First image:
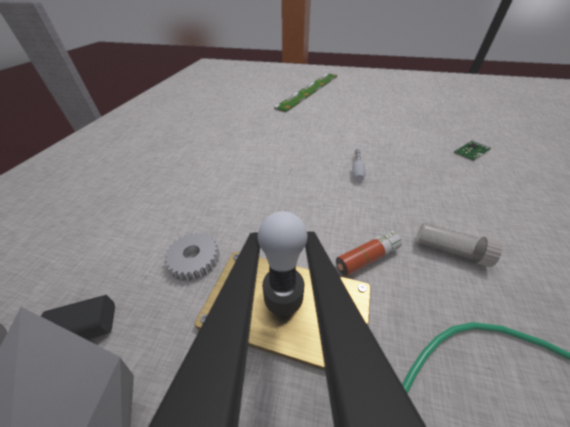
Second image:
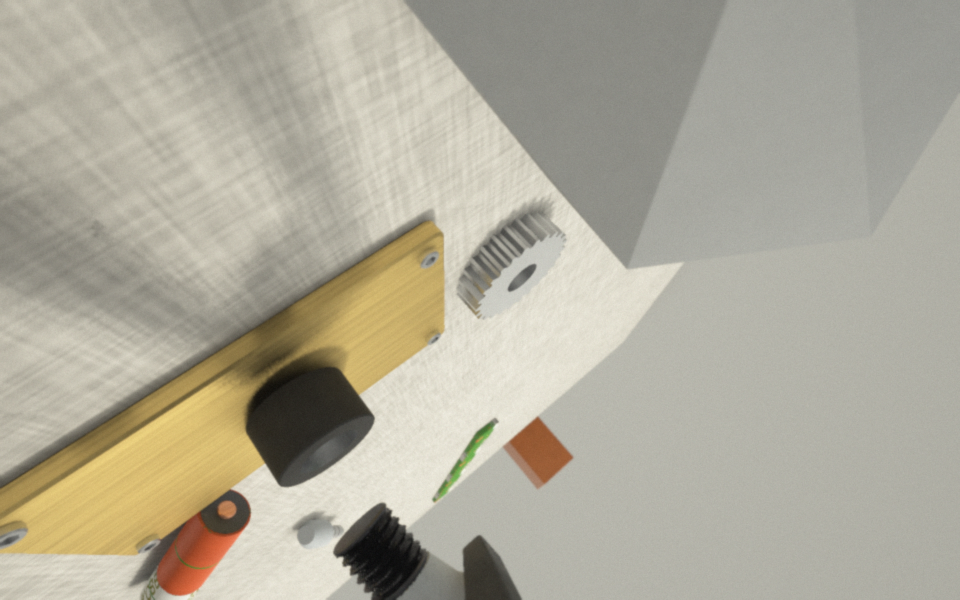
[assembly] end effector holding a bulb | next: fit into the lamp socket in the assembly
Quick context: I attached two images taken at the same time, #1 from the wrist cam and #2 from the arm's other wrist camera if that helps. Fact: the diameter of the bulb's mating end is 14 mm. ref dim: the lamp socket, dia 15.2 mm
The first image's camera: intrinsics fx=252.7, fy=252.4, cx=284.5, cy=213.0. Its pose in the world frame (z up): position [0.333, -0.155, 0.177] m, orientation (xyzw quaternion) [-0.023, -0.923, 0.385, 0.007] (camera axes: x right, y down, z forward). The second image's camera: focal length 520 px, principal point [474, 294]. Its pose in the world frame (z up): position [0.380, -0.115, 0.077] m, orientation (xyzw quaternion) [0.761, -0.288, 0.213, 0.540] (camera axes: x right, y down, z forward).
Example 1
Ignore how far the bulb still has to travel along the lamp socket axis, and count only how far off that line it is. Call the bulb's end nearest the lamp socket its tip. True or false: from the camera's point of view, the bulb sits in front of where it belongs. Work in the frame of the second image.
True
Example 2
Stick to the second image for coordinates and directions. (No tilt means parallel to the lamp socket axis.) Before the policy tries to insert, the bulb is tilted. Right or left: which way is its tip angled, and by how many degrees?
Left, 6 degrees
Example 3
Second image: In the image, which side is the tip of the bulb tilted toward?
Left
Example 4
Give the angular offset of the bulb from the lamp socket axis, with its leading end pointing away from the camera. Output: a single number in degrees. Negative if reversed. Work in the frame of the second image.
-18
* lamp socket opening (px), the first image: [283, 284]
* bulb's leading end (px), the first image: [282, 284]
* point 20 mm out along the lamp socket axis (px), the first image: [283, 265]
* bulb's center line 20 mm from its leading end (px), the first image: [282, 251]
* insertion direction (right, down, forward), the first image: [0.01, 0.71, 0.70]
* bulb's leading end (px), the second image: [358, 526]
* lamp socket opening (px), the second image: [329, 451]
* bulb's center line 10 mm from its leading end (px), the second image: [390, 563]
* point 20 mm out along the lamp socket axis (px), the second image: [379, 523]
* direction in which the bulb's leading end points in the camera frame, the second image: [-0.65, -0.76, 0.00]
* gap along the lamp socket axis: 19 mm
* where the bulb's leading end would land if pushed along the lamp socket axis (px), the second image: [308, 450]
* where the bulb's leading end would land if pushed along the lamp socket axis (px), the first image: [282, 301]
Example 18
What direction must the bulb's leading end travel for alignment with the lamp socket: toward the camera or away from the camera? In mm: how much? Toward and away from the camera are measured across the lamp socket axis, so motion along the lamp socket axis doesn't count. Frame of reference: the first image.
11 mm away
